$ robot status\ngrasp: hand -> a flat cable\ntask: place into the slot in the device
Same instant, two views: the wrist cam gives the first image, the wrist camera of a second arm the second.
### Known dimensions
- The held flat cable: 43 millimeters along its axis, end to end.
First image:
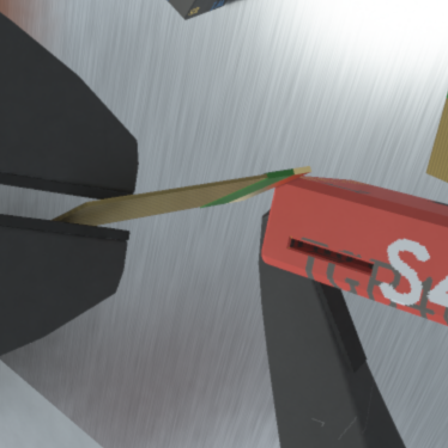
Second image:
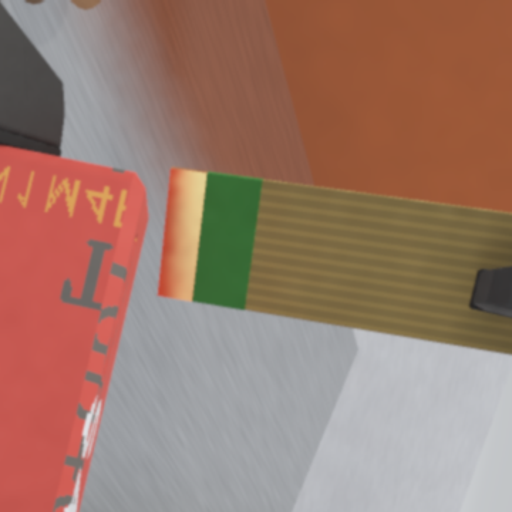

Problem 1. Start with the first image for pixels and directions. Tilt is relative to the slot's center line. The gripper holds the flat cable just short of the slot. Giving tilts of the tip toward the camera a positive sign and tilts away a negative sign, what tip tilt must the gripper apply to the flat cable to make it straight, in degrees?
-3°
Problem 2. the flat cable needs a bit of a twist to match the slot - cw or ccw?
cw
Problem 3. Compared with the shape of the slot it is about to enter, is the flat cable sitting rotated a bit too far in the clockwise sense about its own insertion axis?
No
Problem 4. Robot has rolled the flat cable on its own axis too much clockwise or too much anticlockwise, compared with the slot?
anticlockwise
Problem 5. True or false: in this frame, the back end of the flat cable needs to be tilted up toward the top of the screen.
True
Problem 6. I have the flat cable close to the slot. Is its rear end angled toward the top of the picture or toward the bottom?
Bottom
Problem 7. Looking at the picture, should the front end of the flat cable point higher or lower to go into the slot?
lower
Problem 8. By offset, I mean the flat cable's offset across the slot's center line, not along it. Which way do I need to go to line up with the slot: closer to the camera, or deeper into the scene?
Closer to the camera.
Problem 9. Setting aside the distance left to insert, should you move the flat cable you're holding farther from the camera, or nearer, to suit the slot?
Nearer
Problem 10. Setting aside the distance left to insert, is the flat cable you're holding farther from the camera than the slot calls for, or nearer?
Farther
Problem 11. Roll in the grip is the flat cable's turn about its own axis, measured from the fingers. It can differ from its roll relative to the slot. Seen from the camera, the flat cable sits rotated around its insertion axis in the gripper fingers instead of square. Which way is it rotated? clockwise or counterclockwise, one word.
counterclockwise
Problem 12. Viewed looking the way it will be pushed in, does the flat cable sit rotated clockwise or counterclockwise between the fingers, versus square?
counterclockwise
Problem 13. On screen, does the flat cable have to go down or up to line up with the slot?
Down
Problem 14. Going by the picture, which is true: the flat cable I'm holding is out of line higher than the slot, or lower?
higher
